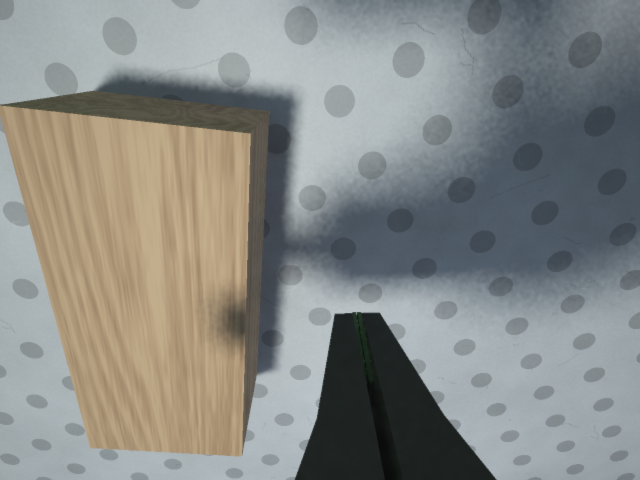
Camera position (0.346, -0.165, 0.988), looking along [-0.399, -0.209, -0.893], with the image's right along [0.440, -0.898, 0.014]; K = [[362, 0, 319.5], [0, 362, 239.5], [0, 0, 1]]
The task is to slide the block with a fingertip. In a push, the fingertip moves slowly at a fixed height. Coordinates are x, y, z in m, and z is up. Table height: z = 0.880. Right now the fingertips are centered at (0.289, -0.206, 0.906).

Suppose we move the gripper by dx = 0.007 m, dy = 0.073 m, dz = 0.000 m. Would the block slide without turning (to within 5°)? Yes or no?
No

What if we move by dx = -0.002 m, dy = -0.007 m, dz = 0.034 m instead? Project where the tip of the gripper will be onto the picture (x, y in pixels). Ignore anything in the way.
(396, 445)
